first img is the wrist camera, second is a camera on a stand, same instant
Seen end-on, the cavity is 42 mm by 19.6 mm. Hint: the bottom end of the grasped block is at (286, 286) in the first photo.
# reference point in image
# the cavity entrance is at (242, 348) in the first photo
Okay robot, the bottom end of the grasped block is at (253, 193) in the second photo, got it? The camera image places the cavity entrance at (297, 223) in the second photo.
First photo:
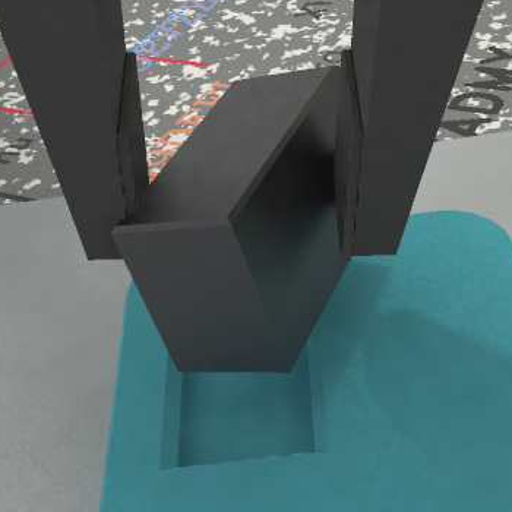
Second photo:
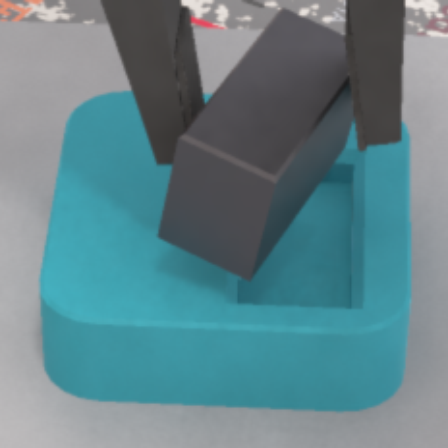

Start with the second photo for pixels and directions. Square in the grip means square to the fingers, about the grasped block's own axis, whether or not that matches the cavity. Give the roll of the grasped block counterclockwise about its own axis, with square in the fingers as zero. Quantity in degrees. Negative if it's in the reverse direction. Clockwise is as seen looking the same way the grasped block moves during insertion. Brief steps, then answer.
Across its leading end, its midline runs from (211, 174) to (294, 213)
Square in the fingers, that would run from (206, 187) to (299, 200)
So it's rolled about 25° clockwise
Final answer: -25
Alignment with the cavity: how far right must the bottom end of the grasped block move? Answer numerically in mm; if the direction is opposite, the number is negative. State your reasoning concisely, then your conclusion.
Leading end at (253, 193), cavity at (297, 223)
Gap along the axis ≈ 8.4 mm
Pushed straight in, it lands at (251, 231)
Its miss has a component of 45.6 px left
Scale that way ≈ 5.64 px/mm
Offset = 45.6 / 5.64 = 8.1 mm
Final answer: 8.1
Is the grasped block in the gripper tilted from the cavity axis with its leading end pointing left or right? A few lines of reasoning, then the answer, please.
Leading end at (253, 193)
20 mm back along its center line: (274, 109)
If it were straight, that would be at (255, 98)
The difference has a component of 19.4 px right
At about 5.94 px/mm, that's 19.4 / 5.94 = 3.3 mm
Its tail end leans asin(3.3 / 20) = 9° that way, so its leading end points left
Final answer: left
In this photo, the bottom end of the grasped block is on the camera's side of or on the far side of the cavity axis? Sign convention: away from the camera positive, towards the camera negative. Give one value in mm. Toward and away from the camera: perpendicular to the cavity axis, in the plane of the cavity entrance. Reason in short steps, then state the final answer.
The second photo: leading end at (253, 193), cavity at (297, 223)
The first photo: leading end at (286, 286), cavity at (242, 348)
Let g be the gap along the axis, d the offset away from the second photo's camera, and s the offset to the right in the second photo
s ≈ -8.1 mm
In the second photo it looks 4.8 mm out along the axis: 0.79 g + 0.61 d + 0.01 s = 4.8
In the first photo it looks 7.4 mm out along the axis: 0.75 g - 0.66 d + 0.09 s = 7.4
Solving: g = 8.4 mm, d = -2.8 mm
Final answer: -2.8
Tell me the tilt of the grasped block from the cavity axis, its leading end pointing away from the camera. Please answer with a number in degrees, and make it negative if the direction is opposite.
7
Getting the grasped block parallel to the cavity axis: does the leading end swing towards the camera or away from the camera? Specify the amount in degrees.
7° towards
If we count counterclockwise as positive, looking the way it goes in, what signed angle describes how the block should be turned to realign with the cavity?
22°
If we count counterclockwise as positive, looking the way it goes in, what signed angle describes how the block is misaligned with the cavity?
-22°
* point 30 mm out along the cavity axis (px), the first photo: (204, 183)
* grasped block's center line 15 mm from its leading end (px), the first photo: (253, 200)
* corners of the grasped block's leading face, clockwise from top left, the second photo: (258, 113), (339, 150), (247, 280), (161, 239)
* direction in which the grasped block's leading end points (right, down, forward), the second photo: [-0.15, 0.62, 0.77]
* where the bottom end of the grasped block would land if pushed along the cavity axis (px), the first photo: (293, 328)
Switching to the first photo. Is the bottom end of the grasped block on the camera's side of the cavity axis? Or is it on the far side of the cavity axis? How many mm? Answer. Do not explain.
2.1 mm to the far side
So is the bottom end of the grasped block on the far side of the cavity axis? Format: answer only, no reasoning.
yes
